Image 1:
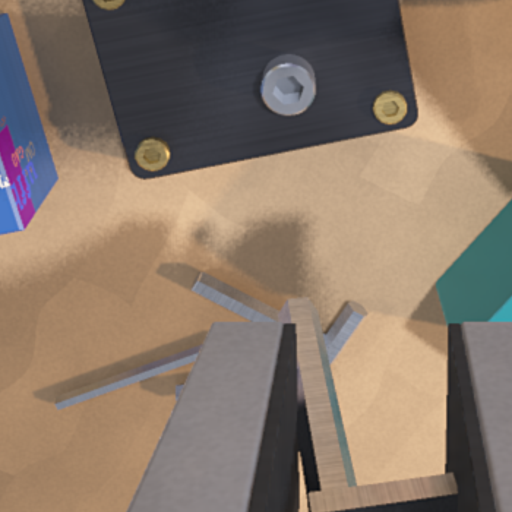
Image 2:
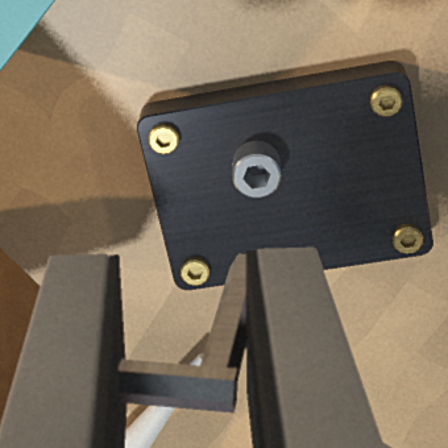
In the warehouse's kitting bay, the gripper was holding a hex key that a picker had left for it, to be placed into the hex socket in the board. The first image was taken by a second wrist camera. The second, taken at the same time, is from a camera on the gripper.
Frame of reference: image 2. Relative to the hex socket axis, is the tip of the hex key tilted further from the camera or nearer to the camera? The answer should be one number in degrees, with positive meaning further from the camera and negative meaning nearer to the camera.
+5

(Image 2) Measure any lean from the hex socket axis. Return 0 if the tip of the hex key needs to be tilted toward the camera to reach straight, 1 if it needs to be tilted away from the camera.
0

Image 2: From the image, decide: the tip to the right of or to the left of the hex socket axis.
Left

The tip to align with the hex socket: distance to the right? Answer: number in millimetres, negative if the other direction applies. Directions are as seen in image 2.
+2

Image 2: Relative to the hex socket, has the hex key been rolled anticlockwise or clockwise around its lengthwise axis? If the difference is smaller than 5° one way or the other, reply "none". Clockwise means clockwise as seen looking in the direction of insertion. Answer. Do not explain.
Clockwise

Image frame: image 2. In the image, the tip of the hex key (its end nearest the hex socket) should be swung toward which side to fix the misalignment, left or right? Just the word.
left

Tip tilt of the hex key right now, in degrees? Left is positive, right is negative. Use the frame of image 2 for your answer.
-7°

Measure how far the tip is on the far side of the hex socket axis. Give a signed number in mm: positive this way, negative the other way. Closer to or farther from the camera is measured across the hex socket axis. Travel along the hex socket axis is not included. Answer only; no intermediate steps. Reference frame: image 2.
-12

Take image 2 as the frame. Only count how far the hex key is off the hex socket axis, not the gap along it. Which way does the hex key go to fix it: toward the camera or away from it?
Away from the camera, 12 mm.

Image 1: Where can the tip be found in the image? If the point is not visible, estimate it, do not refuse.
(297, 311)

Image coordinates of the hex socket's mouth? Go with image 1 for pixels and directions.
(288, 90)

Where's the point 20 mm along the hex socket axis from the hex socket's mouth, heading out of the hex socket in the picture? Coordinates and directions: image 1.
(286, 126)

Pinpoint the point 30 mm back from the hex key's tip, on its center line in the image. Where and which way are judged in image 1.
(331, 488)

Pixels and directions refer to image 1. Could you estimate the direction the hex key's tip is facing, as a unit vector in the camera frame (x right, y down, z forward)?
[-0.19, -0.35, 0.92]

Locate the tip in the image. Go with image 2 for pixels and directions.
(247, 266)

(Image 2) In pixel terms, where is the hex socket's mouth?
(256, 176)

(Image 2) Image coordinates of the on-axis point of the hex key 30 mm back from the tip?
(218, 372)

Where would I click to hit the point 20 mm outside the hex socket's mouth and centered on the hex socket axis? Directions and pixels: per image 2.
(257, 222)

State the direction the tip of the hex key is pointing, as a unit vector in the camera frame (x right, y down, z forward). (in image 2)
[0.18, -0.27, 0.95]

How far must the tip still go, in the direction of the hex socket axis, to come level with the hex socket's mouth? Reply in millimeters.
57 mm

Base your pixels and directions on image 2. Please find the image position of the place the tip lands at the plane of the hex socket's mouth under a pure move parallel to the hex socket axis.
(248, 121)

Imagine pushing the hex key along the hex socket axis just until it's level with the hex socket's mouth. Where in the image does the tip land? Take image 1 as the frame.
(298, 152)

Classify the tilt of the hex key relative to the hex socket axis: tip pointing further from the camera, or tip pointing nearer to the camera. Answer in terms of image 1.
Nearer

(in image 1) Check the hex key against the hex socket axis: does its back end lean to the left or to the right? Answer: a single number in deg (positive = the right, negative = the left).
+7

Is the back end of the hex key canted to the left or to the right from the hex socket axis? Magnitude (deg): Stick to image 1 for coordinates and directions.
Right, 7°

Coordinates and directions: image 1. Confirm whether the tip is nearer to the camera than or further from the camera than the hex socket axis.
Further

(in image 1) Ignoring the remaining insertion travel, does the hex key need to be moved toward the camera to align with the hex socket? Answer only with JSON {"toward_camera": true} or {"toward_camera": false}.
{"toward_camera": true}
